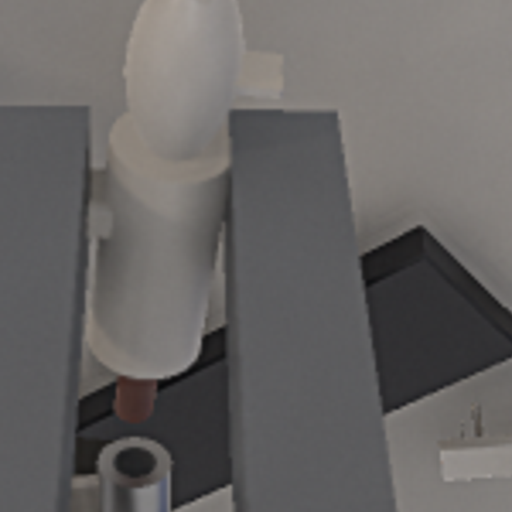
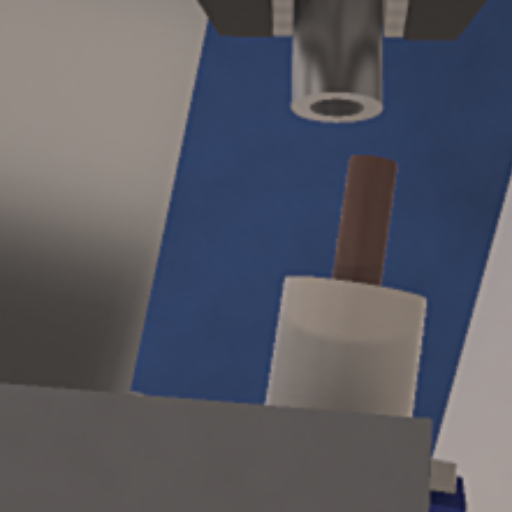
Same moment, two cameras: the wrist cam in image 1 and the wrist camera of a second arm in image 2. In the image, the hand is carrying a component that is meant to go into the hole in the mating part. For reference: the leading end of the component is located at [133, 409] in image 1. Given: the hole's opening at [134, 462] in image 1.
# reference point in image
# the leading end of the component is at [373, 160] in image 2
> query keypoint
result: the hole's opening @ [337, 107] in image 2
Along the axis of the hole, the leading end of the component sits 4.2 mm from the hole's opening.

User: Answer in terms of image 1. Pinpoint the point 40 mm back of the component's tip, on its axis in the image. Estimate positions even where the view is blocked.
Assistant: [182, 72]
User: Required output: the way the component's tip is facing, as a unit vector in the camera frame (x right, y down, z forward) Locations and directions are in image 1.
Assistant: [-0.10, 0.77, 0.63]
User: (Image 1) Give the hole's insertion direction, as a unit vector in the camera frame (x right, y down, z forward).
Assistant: [-0.01, 0.85, 0.53]
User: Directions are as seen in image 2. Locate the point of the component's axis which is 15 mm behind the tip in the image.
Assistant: [345, 360]
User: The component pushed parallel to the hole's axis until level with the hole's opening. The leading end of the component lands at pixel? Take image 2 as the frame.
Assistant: [373, 108]
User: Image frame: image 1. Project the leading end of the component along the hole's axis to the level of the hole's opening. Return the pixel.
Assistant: [133, 442]
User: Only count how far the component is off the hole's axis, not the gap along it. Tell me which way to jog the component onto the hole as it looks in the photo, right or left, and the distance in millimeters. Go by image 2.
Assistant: Left, 3 millimeters
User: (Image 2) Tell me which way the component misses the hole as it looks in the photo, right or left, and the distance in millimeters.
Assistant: Right, 3 millimeters
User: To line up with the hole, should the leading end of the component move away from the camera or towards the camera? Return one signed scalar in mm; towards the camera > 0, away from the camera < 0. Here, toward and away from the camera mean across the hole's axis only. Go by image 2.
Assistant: 0
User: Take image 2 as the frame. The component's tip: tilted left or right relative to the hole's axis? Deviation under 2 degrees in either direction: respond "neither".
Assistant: right
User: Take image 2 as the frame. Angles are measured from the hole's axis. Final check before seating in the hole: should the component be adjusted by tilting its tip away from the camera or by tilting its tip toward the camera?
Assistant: It should be adjusted by tilting its tip 5° away from the camera.
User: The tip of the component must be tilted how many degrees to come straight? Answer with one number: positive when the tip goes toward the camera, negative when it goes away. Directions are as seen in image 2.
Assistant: -5°
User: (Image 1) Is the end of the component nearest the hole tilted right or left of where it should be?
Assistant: left
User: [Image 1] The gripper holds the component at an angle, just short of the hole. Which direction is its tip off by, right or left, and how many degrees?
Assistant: Left, 5 degrees
